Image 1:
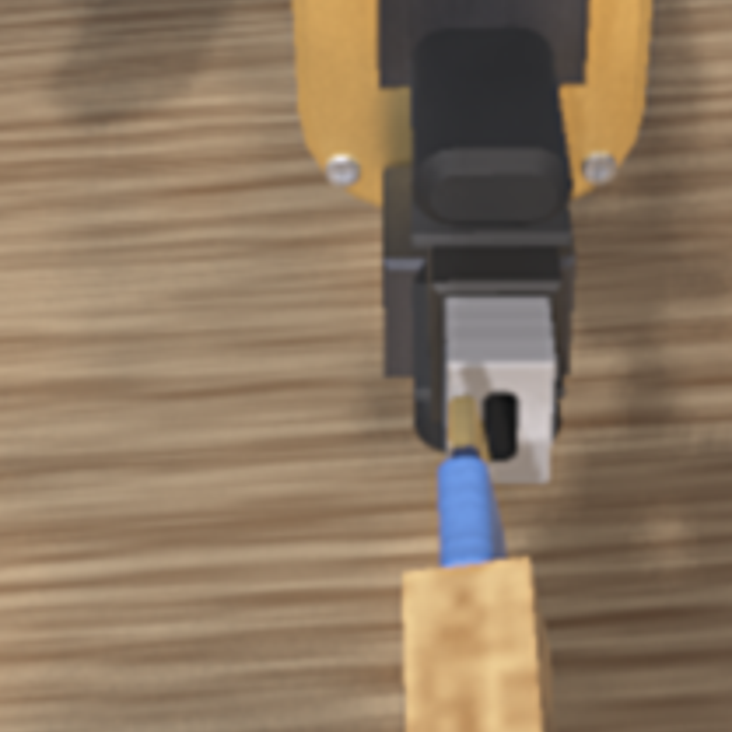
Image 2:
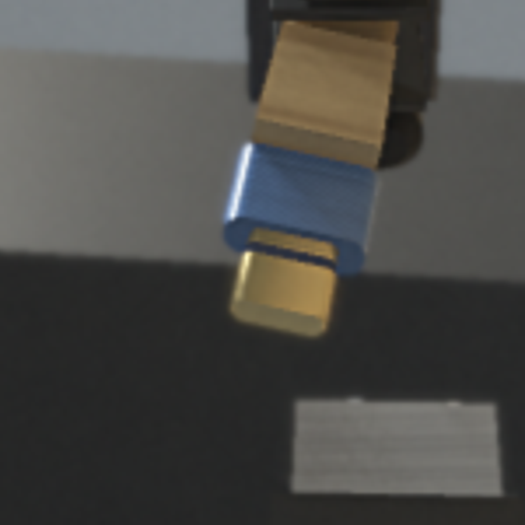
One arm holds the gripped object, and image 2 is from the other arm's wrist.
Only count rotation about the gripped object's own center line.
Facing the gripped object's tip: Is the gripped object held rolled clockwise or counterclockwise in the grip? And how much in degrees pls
Clockwise, 10.0 degrees

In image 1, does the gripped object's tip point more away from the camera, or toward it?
Away

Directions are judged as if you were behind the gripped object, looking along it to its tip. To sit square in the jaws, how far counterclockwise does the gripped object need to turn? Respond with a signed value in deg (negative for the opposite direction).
-10.0

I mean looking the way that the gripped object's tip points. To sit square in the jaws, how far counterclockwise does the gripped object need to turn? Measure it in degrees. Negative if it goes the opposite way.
-10.0

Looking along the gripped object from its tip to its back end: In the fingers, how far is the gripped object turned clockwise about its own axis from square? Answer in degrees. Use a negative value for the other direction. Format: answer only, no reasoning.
+10.0
